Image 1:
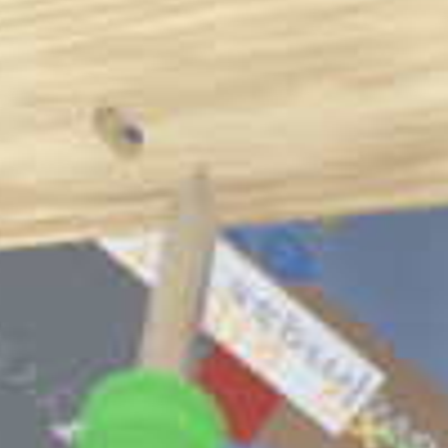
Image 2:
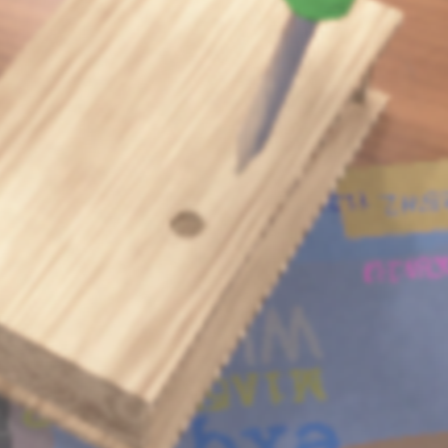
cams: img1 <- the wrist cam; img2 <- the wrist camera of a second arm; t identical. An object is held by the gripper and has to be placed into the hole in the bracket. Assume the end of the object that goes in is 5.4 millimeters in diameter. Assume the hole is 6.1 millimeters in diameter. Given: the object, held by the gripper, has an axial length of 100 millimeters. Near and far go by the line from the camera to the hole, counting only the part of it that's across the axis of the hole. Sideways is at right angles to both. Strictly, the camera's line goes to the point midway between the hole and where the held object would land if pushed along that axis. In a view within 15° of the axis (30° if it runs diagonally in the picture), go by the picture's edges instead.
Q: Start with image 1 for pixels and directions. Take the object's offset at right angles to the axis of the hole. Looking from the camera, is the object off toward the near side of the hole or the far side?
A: Near side

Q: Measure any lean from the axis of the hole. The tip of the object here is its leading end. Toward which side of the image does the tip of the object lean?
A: Left

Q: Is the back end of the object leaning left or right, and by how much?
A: Right, 16°

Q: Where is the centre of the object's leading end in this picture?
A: (203, 165)

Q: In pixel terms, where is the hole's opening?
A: (118, 132)

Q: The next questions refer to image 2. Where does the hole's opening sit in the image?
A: (187, 224)

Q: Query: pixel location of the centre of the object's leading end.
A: (237, 175)

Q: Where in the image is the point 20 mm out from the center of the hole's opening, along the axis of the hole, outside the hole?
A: (188, 157)

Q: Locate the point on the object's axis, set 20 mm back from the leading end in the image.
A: (274, 88)

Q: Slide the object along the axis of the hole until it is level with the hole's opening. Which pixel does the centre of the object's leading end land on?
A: (236, 184)

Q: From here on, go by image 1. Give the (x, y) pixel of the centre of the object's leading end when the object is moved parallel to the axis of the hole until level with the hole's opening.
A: (216, 150)
